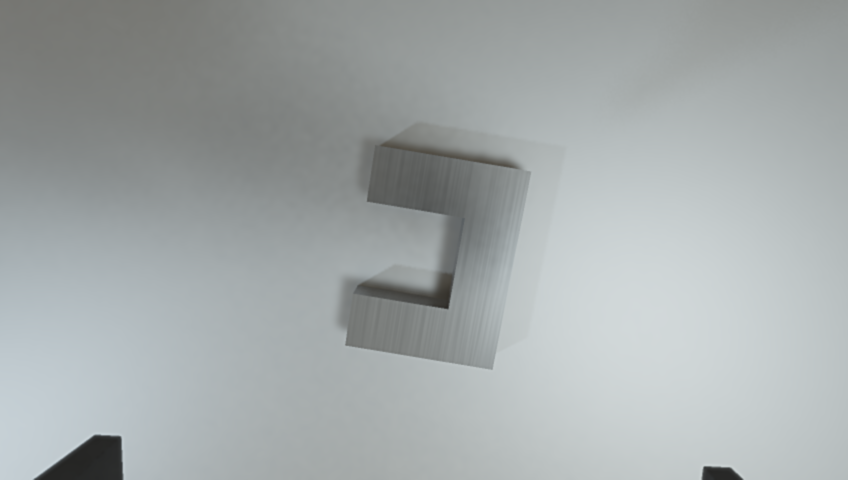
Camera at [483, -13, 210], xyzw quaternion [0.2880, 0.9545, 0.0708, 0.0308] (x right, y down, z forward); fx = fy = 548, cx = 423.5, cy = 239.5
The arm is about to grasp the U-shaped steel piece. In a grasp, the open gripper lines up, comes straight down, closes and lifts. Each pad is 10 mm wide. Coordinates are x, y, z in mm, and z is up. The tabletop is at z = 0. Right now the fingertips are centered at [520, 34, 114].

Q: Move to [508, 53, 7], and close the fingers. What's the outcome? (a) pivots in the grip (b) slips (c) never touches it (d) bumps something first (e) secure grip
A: e
